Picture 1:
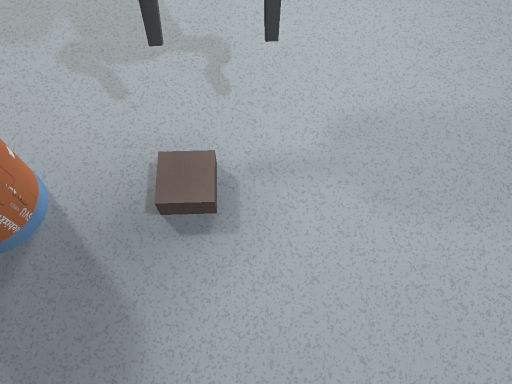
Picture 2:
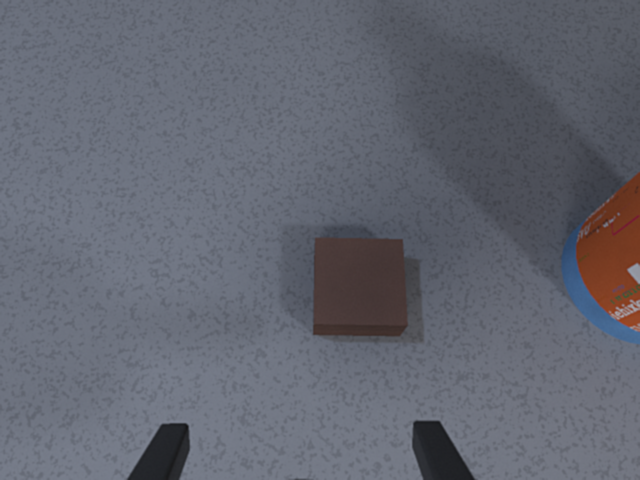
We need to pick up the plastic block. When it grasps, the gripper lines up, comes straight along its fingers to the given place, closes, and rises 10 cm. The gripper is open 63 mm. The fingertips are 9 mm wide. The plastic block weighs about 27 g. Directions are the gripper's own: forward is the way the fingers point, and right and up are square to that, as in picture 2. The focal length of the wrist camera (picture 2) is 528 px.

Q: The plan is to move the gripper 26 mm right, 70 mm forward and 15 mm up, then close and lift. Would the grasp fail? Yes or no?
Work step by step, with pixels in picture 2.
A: Open fingertips: (288, 306) and (441, 305)
Their height above the table: 24 mm
Way in: clear.
Between the pads: nothing. They close 2 mm short of it.
Answer: Yes

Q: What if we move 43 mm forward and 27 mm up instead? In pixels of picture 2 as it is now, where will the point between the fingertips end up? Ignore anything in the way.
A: (302, 296)

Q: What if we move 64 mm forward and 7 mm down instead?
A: (302, 361)

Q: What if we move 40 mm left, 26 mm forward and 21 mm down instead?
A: (183, 449)

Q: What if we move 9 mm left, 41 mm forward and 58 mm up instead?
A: (273, 212)

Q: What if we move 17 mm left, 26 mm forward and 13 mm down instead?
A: (252, 427)

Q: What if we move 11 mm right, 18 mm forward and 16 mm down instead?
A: (336, 450)

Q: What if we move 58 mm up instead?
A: (301, 237)
